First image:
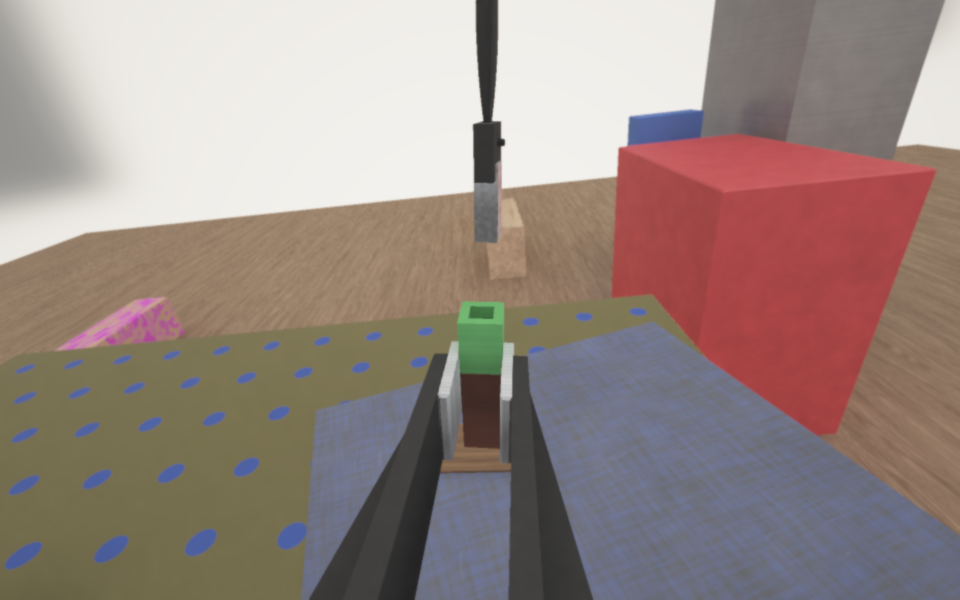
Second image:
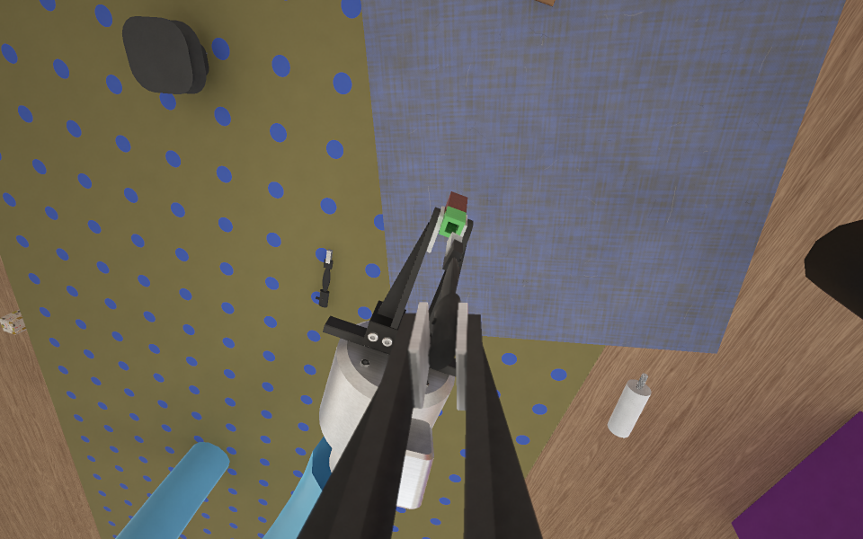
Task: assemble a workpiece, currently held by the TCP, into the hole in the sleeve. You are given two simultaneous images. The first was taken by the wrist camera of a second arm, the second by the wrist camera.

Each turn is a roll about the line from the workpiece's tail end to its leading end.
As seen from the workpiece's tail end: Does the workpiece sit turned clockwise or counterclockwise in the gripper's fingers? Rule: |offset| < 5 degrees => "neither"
Clockwise
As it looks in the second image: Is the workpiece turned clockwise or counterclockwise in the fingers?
Clockwise
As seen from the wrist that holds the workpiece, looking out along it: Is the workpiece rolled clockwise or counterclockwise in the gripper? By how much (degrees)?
Clockwise, 28 degrees
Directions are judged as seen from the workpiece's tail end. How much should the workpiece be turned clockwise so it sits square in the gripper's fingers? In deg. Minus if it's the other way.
-28
